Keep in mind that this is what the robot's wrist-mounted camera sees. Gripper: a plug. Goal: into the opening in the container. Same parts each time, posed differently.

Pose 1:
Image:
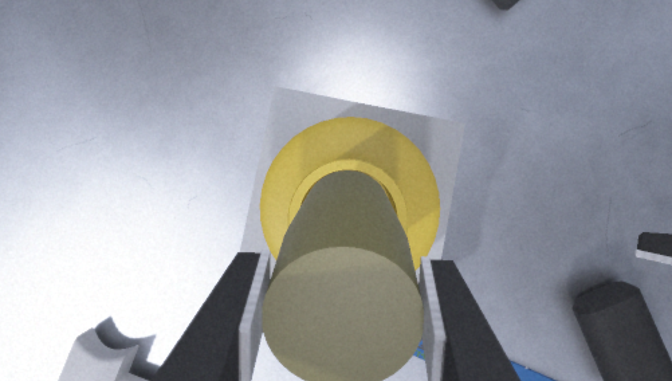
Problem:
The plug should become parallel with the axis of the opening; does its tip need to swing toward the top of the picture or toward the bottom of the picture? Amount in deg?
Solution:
Down, 21°
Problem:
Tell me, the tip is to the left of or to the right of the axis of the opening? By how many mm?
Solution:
0 mm
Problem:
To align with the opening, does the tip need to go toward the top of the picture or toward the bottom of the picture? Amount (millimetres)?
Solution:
Down, 5 mm

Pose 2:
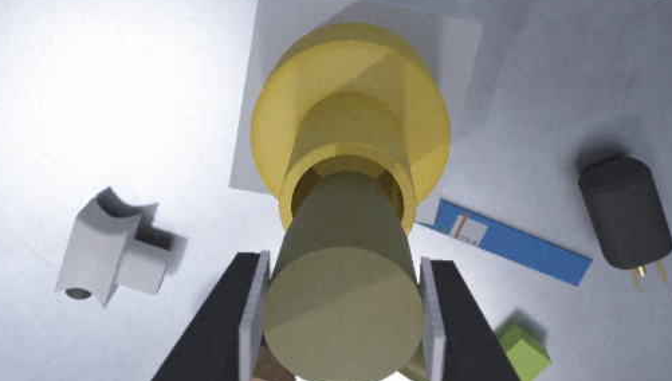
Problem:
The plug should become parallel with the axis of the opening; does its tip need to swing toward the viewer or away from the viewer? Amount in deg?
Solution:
0°
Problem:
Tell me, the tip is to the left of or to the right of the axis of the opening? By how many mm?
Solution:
0 mm
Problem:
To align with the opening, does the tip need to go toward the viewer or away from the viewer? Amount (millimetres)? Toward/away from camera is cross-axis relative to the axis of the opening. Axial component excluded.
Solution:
0 mm

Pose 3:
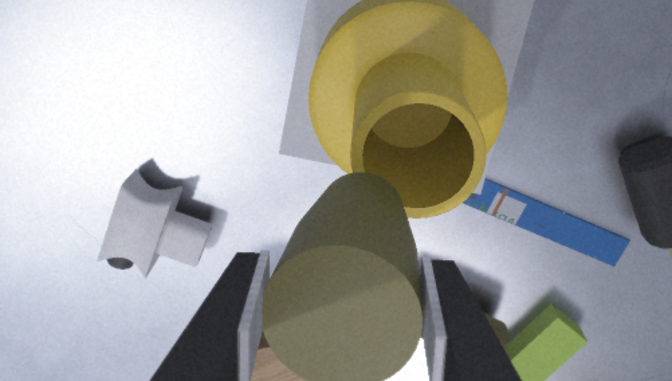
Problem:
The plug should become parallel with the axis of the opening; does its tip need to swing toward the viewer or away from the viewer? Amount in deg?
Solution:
Toward, 1°
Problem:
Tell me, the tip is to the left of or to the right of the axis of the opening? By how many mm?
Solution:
Left, 15 mm
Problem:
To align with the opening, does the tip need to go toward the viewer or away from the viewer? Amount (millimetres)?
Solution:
Toward, 11 mm

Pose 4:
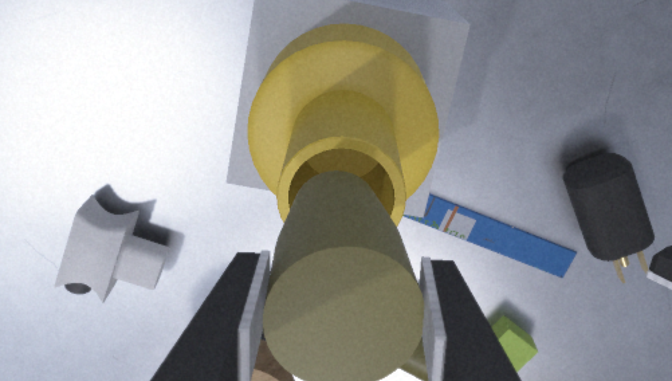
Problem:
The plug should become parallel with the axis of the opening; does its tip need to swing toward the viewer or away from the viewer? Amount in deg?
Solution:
0°
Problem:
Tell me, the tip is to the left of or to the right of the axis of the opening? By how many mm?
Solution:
Left, 1 mm
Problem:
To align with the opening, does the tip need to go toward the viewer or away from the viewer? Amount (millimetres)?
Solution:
Away, 2 mm

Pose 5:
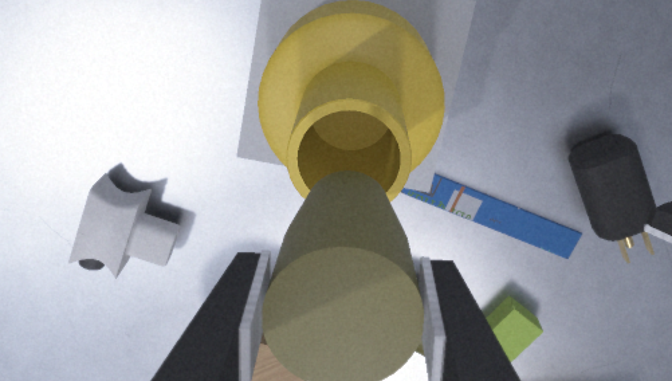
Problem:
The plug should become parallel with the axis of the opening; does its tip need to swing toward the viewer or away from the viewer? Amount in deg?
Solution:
0°
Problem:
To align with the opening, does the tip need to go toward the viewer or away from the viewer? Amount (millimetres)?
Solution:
Toward, 6 mm

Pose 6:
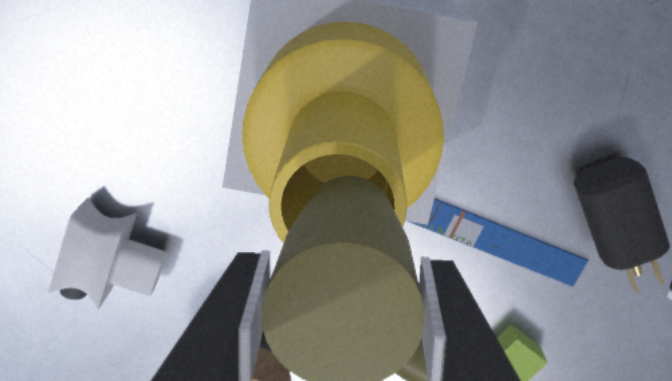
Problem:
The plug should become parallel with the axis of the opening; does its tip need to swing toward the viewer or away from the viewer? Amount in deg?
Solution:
Toward, 2°
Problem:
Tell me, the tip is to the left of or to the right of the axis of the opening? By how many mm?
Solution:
Right, 3 mm
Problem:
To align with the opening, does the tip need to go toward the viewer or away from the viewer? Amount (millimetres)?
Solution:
Toward, 2 mm

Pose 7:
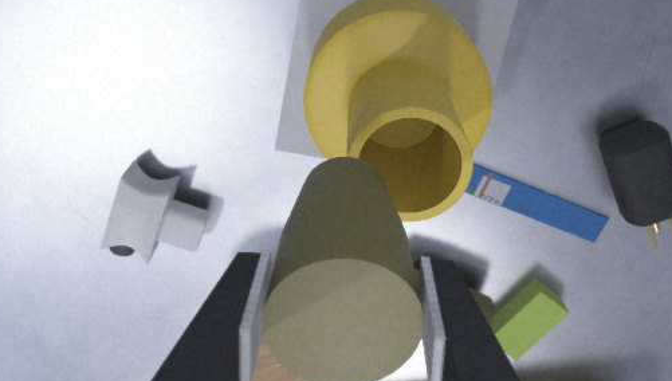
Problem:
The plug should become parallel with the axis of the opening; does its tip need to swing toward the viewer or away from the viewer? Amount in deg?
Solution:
Away, 4°
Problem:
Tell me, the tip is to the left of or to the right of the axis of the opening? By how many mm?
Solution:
Left, 17 mm
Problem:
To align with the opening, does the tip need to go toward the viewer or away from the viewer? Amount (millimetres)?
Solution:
Away, 2 mm

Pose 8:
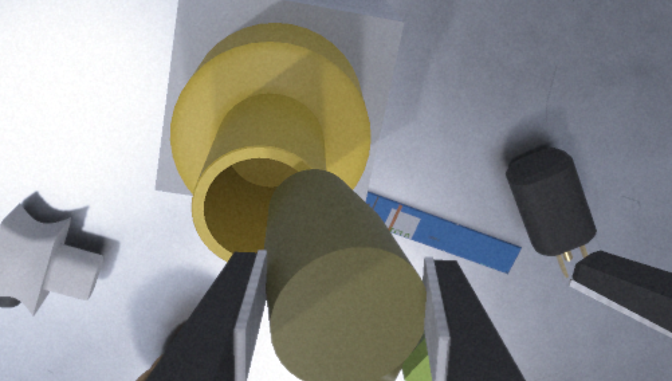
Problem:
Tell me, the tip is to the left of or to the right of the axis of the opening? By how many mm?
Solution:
Right, 12 mm
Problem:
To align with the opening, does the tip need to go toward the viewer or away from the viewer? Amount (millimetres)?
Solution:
Away, 3 mm
